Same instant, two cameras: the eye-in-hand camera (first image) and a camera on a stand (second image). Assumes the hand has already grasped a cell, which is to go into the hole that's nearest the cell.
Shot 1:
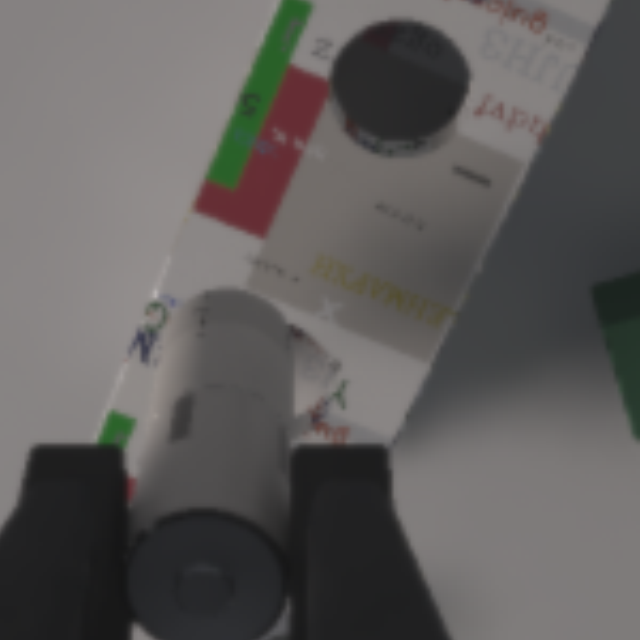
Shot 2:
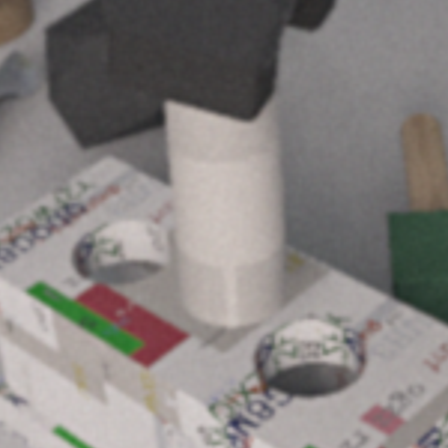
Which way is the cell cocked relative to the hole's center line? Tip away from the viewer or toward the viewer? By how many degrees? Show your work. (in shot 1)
If it were straight, the cell would be seen about 22° from end-on
It's seen about 23° from end-on
Its back end leans 23 - 22 = 1° away from the viewer, so its tip points toward the viewer
Final answer: Toward, 1°
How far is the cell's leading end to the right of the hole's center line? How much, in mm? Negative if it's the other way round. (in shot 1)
-5.1
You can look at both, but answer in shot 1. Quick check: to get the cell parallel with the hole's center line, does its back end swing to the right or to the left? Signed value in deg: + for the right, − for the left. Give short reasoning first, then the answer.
Tip at x=228, y=348
50 mm back along its center line: x=204, y=585
If it were straight, that would be at x=168, y=565
The difference has a component of 39.5 px to the right
At about 12.11 px/mm, that's 39.5 / 12.11 = 3.3 mm
Its back end leans asin(3.3 / 50) = 4° that way, so its tip points to the left
Final answer: -4
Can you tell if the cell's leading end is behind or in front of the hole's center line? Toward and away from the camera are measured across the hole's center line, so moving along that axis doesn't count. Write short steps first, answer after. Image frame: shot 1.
Shot 1: tip at x=228, y=348, hole at x=266, y=382
Shot 2: tip at x=233, y=295, hole at x=310, y=357
Let g be the gap along the axis, d the offset away from shot 1's camera, and s the offset to the right in shot 1
s ≈ -5.1 mm
In shot 1 it looks -2.8 mm out along the axis: 0.38 g + 0.92 d + 0.03 s = -2.8
In shot 2 it looks 9.0 mm out along the axis: 0.75 g - 0.39 d + 0.54 s = 9.0
Solving: g = 11.7 mm, d = -7.7 mm
Final answer: In front
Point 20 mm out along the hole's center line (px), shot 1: x=251, y=453
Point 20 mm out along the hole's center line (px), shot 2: x=298, y=240
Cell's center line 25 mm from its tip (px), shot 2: x=224, y=135
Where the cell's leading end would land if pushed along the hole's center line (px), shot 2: x=242, y=361
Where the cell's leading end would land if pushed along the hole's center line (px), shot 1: x=238, y=312
